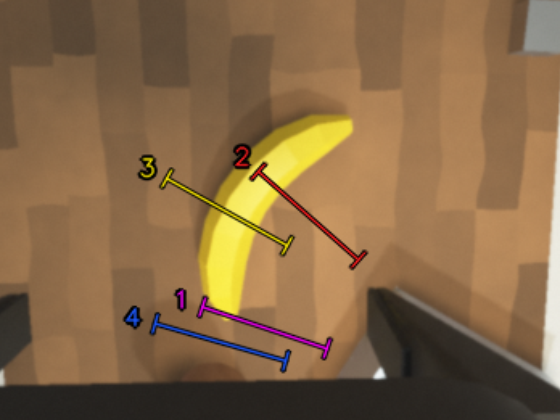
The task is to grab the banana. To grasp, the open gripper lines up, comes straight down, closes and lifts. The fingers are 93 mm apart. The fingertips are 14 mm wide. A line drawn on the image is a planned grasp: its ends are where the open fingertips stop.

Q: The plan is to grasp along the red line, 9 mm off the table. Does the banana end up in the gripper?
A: No.
